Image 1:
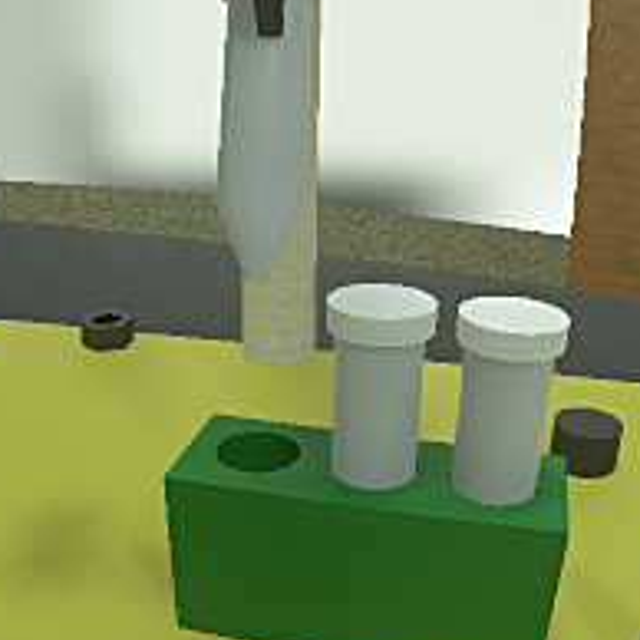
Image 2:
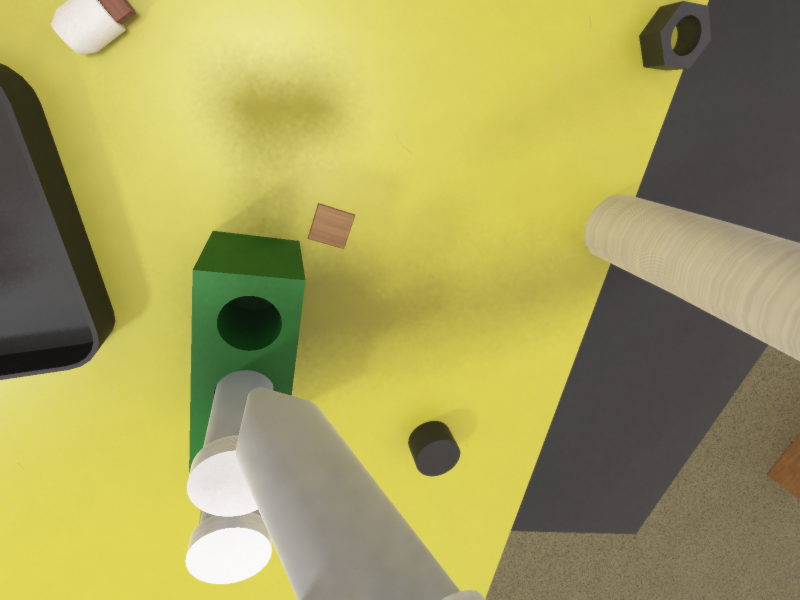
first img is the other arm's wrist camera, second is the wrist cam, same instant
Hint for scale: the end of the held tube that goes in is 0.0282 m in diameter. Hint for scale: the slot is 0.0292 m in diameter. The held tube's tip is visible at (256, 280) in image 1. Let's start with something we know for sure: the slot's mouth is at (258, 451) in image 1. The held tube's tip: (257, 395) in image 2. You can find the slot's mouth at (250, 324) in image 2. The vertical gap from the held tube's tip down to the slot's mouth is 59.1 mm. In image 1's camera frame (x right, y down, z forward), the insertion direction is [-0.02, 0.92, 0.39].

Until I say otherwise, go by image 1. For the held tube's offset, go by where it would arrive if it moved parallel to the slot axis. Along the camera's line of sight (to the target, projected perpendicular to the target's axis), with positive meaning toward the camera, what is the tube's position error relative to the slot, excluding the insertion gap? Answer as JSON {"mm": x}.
{"mm": -5.9}
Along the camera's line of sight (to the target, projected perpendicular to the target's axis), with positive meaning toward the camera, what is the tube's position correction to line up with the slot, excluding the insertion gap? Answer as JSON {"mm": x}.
{"mm": 5.9}
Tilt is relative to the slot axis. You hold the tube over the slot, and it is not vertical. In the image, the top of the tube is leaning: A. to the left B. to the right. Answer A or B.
B
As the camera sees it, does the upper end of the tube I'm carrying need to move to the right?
No
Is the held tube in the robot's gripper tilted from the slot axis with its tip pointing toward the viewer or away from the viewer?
Toward
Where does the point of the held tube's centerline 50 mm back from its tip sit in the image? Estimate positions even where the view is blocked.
(262, 128)
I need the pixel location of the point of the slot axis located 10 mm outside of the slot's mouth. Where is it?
(257, 425)
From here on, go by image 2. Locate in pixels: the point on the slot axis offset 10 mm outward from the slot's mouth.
(248, 334)
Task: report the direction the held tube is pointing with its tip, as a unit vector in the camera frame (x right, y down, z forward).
[-0.56, -0.35, 0.75]
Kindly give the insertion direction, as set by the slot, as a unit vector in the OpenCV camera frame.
[-0.25, -0.40, 0.88]
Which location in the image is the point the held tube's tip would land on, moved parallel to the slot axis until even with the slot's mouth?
(262, 321)
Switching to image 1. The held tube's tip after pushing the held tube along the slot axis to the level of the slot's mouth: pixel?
(257, 443)
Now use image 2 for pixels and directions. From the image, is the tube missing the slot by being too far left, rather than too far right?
No
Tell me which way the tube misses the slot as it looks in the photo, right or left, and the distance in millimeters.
Right, 5.5 millimeters
